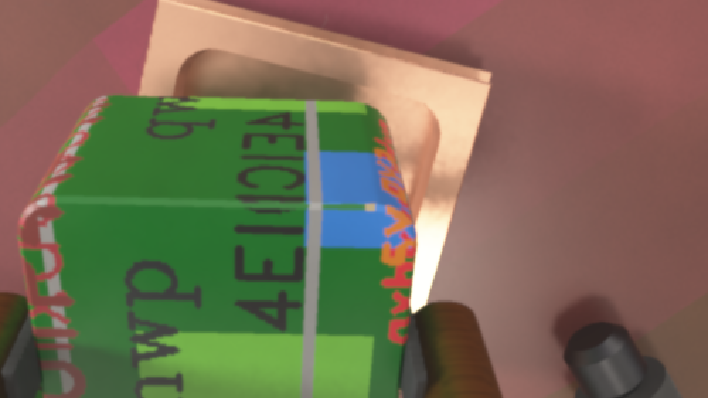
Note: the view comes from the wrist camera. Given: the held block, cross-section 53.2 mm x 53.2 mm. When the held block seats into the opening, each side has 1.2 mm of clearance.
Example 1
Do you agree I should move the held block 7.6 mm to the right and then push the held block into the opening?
No. Swing the held block's rear end 2.7° to the left and 17.5° toward the top of the picture, pivoting on its leading end. Roll it 11.9° clockwise, as seen from its rear end. Then make that move, and slide it straight in.
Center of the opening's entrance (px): [284, 203]
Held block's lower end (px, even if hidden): [237, 230]
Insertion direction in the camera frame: [0.03, -0.18, 0.98]
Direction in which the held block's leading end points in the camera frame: [-0.02, -0.47, 0.88]

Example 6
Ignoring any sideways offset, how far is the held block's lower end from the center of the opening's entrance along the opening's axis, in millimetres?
Hard to tell from nearly end-on: probably 16 to 34 mm. A side view would settle it.
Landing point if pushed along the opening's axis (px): [248, 207]
